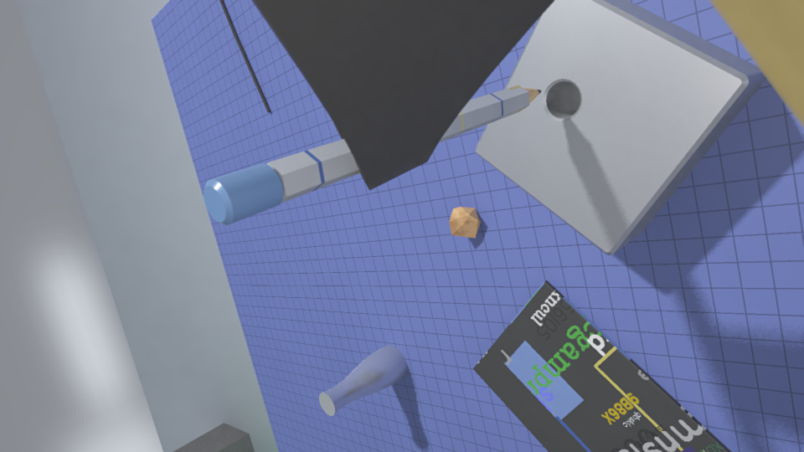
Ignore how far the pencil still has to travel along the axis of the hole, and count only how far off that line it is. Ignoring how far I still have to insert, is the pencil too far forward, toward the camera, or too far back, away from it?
It's too far back.
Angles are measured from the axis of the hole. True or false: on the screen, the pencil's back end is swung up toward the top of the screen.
False
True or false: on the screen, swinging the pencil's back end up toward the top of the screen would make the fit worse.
False
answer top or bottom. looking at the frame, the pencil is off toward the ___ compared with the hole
top
